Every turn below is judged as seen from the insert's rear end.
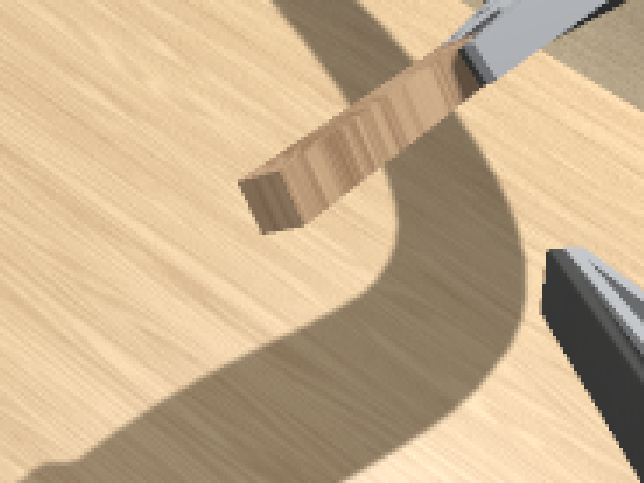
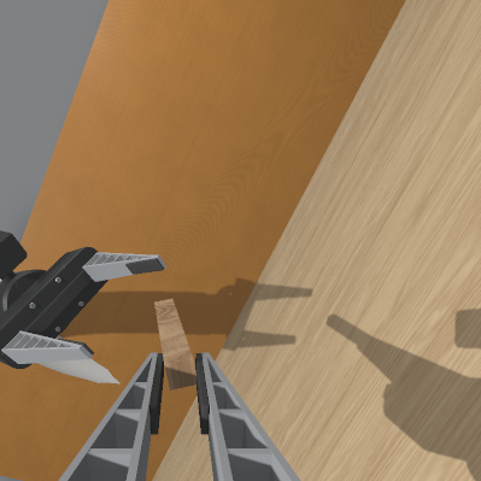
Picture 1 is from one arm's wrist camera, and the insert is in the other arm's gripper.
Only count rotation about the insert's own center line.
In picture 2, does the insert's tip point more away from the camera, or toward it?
Away
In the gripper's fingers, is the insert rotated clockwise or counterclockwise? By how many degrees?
10° counterclockwise
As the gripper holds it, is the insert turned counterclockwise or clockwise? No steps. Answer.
Counterclockwise
